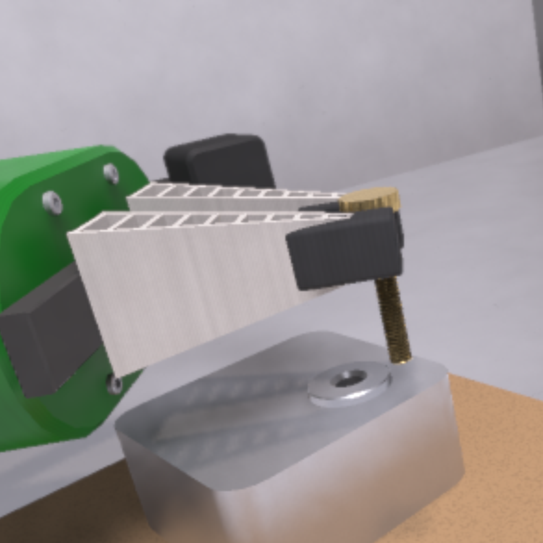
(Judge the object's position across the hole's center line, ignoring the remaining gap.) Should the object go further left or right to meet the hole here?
left
